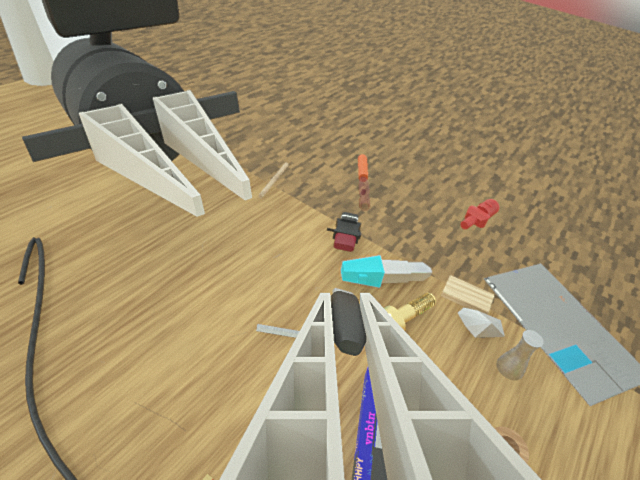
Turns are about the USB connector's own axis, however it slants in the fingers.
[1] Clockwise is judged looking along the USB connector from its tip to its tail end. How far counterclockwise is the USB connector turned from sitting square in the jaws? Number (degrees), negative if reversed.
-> 17
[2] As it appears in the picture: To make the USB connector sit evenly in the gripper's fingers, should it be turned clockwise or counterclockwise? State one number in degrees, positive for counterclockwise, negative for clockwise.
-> 17
